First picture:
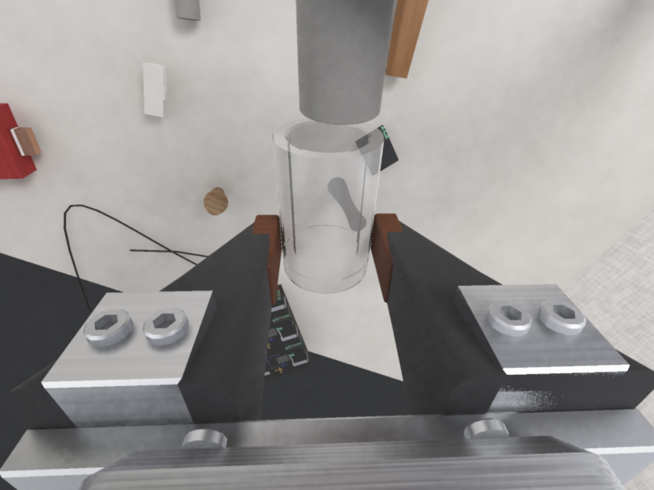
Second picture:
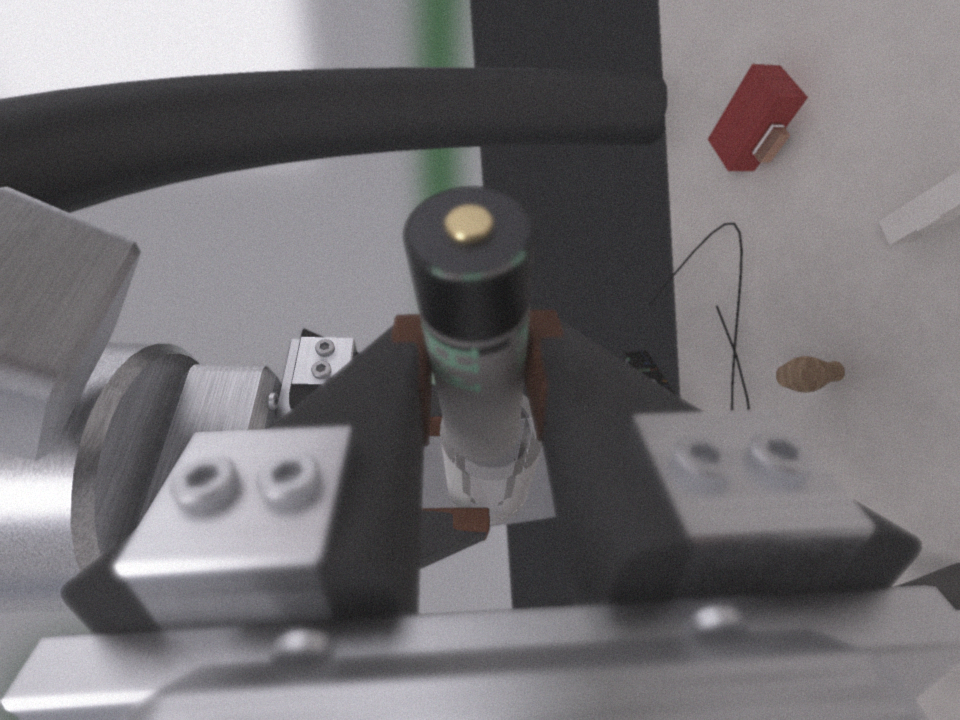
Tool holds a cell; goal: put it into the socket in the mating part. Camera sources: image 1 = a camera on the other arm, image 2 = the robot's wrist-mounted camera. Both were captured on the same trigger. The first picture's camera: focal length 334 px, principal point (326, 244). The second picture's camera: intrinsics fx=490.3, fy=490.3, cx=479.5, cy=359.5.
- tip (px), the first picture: (339, 110)
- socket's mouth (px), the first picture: (328, 134)
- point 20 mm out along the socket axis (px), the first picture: (330, 40)
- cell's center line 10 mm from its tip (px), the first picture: (341, 61)
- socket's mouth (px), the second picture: (492, 429)
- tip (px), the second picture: (482, 427)
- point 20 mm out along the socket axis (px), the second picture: (494, 393)
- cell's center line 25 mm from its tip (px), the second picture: (479, 376)
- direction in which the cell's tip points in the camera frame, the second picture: [0.03, 0.54, 0.84]
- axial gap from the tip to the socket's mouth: 6.7 mm
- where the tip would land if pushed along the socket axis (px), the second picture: (482, 438)
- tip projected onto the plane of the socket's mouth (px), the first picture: (338, 138)
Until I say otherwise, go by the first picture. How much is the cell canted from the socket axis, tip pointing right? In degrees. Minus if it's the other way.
0
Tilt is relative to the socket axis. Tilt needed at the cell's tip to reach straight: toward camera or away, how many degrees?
Toward, 3°
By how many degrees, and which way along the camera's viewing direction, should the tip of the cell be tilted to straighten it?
3° toward the camera
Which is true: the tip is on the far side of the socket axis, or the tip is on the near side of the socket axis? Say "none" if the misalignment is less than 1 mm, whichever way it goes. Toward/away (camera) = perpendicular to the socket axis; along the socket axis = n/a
near side
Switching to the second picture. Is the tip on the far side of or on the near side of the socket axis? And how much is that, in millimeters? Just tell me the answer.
near side, 2.6 mm
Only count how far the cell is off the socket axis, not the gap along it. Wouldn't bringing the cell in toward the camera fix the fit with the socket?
No
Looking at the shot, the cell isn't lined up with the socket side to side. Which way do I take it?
Right
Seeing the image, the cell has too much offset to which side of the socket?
The left
